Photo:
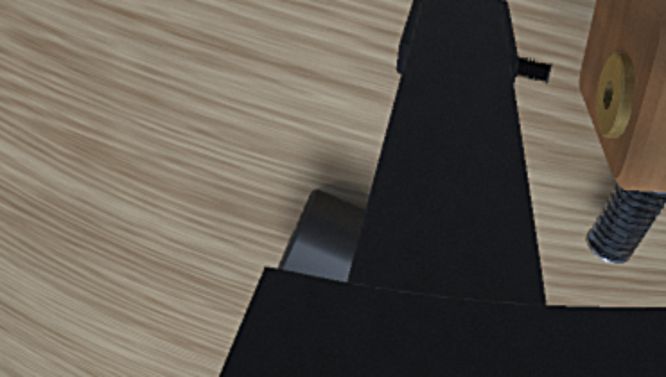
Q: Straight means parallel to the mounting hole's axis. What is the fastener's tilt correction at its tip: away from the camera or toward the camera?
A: The tip needs 13° away from the camera.
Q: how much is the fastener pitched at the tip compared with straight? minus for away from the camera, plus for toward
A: +13°
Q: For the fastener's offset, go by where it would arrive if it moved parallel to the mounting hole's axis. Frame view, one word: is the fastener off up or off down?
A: up
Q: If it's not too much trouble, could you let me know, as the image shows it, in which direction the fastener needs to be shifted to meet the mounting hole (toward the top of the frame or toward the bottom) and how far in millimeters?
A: Toward the bottom of the frame, 2.6 mm
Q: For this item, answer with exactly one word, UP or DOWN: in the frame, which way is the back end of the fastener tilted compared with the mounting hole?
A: UP
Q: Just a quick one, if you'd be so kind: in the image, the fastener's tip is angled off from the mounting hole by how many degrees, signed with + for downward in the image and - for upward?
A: +5°
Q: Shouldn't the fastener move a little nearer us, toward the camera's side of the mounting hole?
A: Yes
